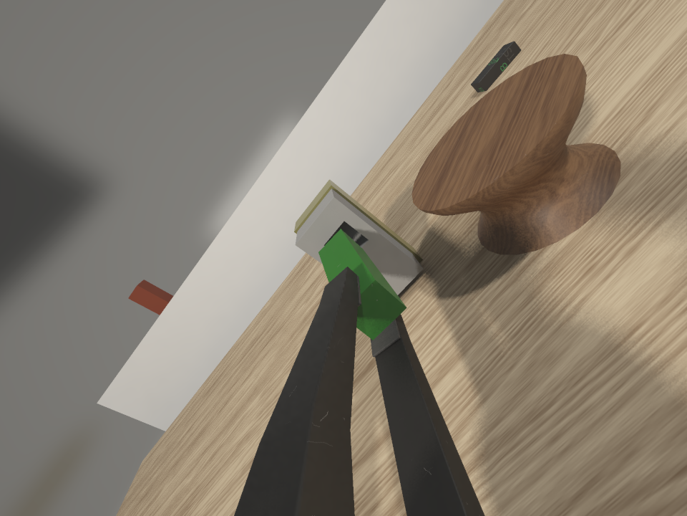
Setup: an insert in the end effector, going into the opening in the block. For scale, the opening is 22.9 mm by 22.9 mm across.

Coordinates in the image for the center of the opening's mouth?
(346, 242)
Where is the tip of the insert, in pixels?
(341, 250)
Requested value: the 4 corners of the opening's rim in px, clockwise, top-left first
(344, 220), (368, 239), (348, 263), (323, 245)
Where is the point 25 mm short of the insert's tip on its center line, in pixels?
(348, 264)
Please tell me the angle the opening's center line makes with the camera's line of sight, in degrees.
21
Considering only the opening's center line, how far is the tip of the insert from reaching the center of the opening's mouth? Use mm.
7.4 mm
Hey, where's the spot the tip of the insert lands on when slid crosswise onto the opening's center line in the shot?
(347, 246)
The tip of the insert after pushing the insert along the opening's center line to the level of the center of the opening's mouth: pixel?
(340, 246)
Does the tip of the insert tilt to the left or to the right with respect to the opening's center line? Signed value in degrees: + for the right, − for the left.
-6
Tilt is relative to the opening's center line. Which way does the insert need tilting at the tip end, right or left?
Right
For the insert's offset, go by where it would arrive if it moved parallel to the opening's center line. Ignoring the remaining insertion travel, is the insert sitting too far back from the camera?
Yes.
